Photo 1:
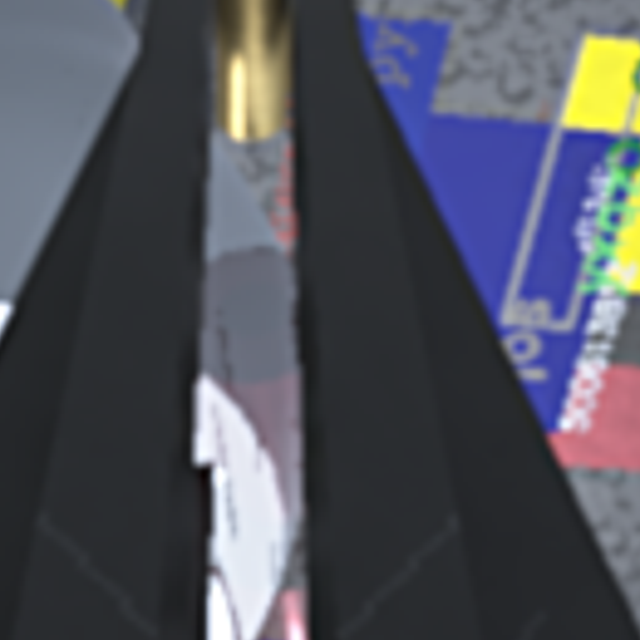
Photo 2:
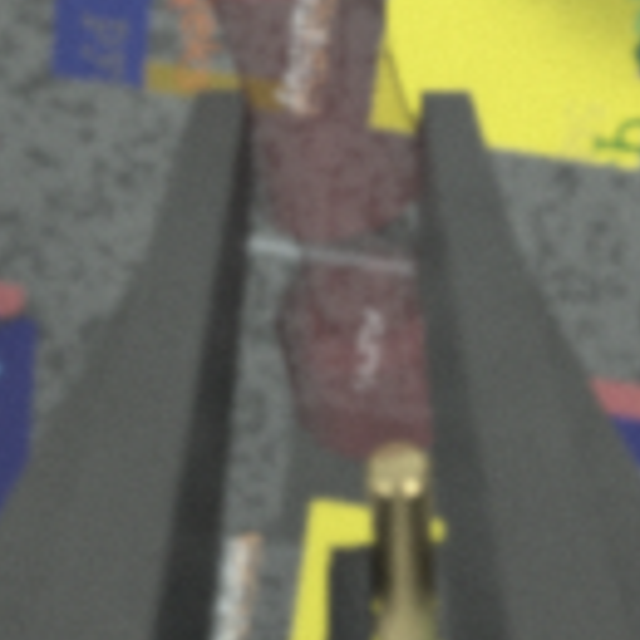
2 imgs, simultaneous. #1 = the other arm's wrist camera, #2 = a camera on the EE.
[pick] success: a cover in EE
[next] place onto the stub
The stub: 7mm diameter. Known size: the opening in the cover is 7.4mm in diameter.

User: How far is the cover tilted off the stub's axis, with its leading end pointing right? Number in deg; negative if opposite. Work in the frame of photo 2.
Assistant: 7
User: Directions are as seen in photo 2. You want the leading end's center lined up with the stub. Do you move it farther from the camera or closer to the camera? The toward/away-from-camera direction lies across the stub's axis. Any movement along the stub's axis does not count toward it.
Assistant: Farther
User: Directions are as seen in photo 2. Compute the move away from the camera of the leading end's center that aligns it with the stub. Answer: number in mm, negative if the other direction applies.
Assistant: 5.1
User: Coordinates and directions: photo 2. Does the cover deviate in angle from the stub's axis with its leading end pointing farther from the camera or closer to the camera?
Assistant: Closer
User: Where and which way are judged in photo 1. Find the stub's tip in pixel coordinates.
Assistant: [250, 125]
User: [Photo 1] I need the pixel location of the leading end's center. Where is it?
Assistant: [254, 309]
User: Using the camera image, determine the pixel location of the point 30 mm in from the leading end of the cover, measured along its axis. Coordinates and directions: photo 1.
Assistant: [287, 549]
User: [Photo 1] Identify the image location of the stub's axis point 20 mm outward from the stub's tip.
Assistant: [249, 300]
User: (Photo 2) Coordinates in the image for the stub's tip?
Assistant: [397, 463]
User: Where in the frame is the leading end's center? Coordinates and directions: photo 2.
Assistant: [387, 386]
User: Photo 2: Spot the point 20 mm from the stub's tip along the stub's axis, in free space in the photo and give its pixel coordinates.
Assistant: [389, 324]
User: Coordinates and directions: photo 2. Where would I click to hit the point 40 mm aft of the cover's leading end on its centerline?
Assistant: [313, 52]
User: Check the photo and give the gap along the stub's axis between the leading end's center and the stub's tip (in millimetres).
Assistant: 17.0 mm
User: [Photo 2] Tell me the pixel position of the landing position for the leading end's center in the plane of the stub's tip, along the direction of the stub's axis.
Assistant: [394, 505]
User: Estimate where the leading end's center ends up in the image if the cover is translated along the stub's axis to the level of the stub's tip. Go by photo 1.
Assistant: [255, 155]
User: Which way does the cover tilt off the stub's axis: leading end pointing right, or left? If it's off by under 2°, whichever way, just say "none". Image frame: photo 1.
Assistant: Left
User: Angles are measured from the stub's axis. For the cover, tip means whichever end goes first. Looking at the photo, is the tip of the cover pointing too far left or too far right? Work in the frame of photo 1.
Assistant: It's pointing too far left.
